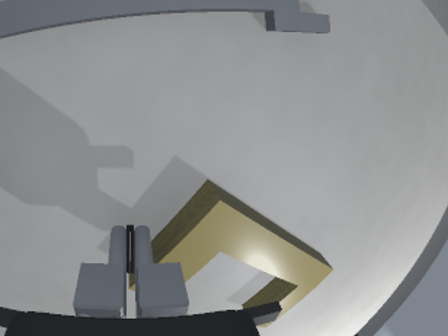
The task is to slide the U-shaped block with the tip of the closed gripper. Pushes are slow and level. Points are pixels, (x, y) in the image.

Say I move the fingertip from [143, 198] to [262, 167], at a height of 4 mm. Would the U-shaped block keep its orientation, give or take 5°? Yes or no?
No
